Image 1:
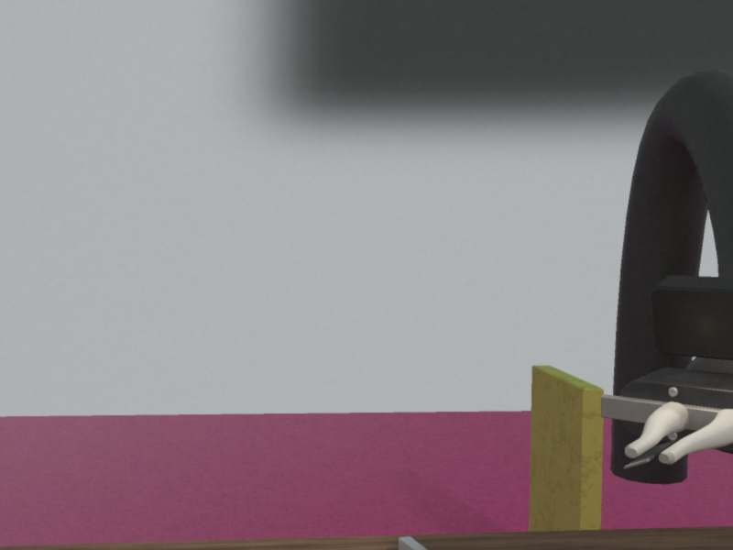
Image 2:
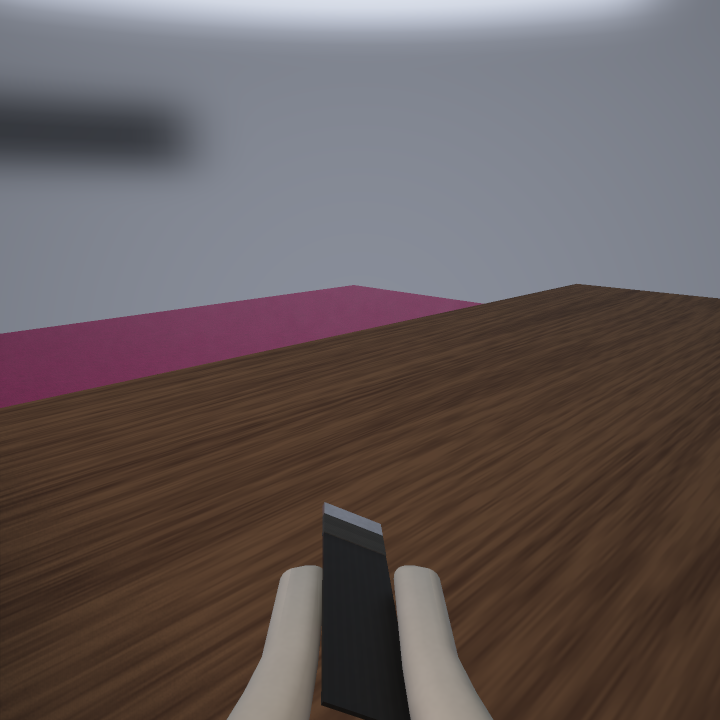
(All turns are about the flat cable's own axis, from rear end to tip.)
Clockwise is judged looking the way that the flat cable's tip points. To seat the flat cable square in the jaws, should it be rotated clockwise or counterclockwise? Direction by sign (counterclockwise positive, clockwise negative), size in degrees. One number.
25
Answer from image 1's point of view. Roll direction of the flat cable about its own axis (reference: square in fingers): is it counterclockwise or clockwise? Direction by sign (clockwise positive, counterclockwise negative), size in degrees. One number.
-25
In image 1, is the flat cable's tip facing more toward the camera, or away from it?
Toward
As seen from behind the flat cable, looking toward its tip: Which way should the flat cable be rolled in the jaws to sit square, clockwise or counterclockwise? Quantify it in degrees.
Counterclockwise, 25 degrees
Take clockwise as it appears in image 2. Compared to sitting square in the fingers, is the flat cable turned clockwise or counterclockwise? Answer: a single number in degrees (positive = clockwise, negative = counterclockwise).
25
